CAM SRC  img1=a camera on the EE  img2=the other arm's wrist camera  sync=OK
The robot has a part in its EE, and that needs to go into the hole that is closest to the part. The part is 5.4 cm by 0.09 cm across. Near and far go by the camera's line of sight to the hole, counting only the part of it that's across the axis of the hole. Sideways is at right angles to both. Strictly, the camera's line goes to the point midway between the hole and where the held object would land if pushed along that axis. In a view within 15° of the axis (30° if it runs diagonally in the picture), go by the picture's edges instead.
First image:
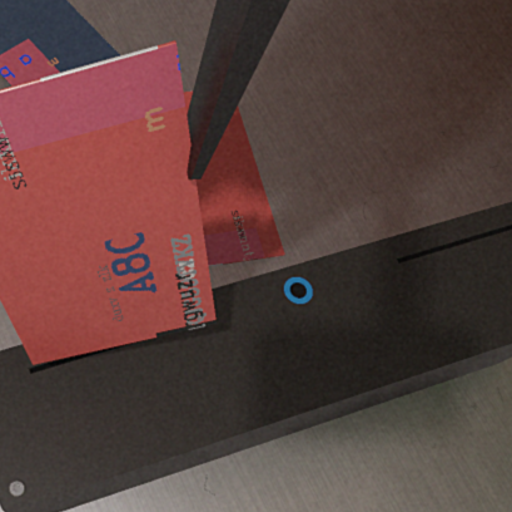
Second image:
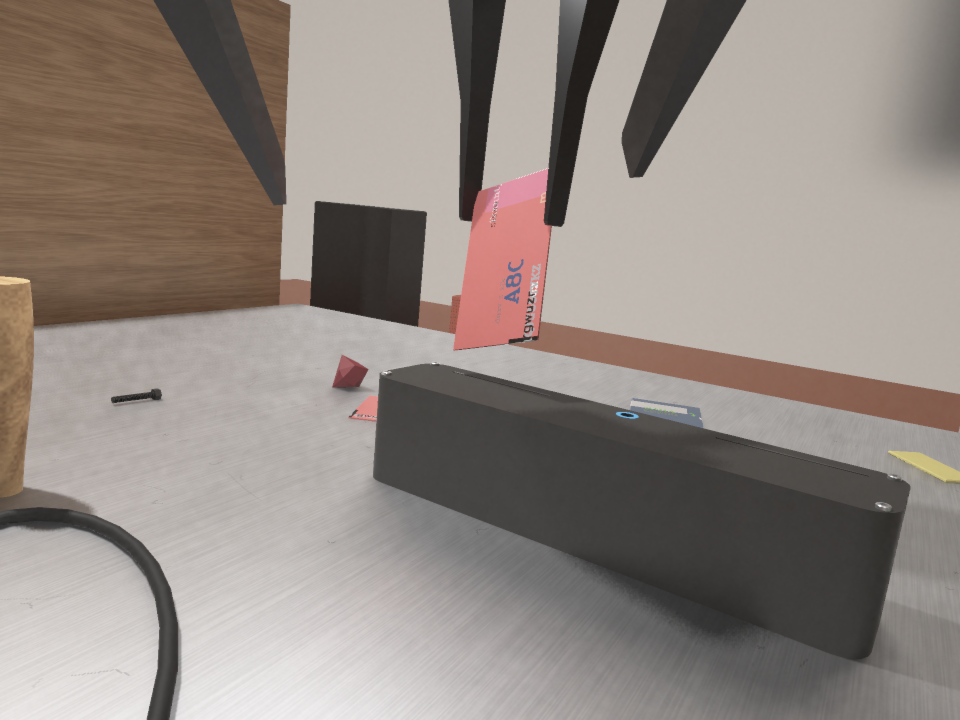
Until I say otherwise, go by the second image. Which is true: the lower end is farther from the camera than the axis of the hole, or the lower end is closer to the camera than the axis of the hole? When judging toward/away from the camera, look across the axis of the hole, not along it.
closer

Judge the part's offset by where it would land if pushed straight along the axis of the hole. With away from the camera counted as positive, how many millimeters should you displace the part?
4.2 mm

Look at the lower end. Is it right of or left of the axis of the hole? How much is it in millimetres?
left, 4.5 mm

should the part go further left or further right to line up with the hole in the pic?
further right

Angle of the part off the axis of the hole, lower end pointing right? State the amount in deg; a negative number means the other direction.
-1.7

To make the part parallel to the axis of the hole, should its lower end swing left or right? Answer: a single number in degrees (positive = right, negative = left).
1.7

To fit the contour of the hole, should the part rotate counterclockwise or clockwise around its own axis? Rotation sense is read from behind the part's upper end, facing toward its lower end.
counterclockwise

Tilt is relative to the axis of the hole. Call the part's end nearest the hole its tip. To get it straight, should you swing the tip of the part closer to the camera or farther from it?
farther

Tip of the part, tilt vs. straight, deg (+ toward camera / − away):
25.3°
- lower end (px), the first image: [123, 343]
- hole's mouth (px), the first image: [113, 345]
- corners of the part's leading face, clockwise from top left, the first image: [37, 361], [211, 322], [211, 325], [37, 364]
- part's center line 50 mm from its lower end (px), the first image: [82, 216]
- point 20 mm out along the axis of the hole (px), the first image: [121, 322]
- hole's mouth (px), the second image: [499, 383]
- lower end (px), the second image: [493, 345]
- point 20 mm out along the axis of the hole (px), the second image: [503, 342]
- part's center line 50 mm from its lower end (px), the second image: [506, 246]
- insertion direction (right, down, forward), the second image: [-0.09, 0.97, 0.20]
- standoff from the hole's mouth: 18.5 mm
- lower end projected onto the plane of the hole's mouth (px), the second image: [489, 384]
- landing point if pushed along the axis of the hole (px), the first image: [114, 364]
